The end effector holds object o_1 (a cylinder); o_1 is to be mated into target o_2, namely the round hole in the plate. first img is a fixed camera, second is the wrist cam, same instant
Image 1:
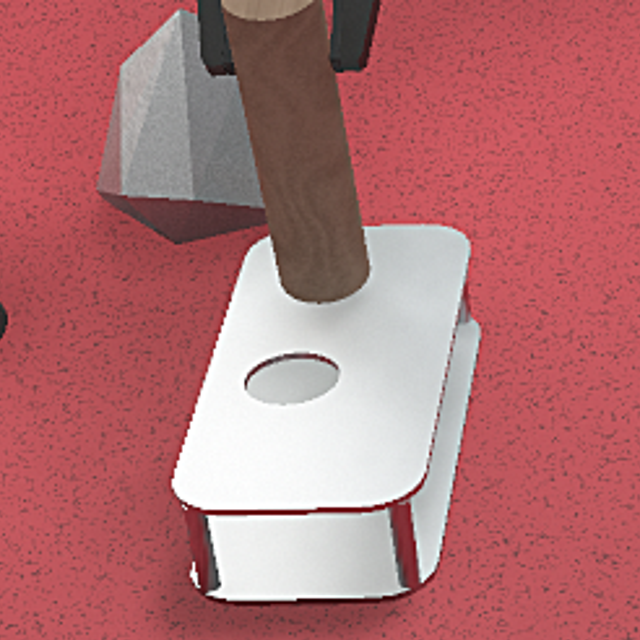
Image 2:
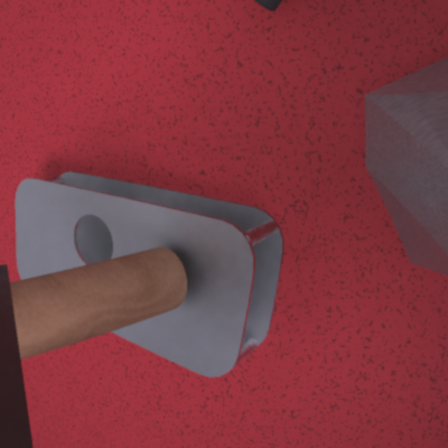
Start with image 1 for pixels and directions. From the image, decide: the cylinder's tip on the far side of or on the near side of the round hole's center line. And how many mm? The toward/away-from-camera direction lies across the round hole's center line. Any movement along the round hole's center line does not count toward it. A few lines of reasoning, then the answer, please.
Image 1: tip at (324, 273), round hole at (291, 378)
Image 2: tip at (164, 278), round hole at (92, 241)
Let g be the gap along the axis, d the offset away from image 1's camera, and s the offset to the right in image 1
s ≈ 11.6 mm
In image 1 it looks 23.9 mm out along the axis: 0.85 g + 0.53 d - 0.01 s = 23.9
In image 2 it looks -20.2 mm out along the axis: 0.73 g - 0.67 d + 0.14 s = -20.2
Solving: g = 4.7 mm, d = 37.7 mm
=> far side, 37.7 mm
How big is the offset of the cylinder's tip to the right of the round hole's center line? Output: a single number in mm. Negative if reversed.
11.6
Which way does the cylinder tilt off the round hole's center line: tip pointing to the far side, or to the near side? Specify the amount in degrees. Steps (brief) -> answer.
If it were straight, the cylinder would be seen about 60° from end-on
It's seen about 50° from end-on
Its back end leans 60 - 50 = 10° to the near side, so its tip points to the far side
=> far side, 10°
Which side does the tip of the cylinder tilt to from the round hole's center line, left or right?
right
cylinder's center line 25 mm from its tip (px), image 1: (309, 192)
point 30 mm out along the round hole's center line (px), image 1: (273, 266)
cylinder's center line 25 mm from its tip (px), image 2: (106, 296)
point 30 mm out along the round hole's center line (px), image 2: (34, 258)
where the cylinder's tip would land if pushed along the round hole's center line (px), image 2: (172, 275)
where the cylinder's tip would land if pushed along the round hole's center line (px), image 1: (327, 289)
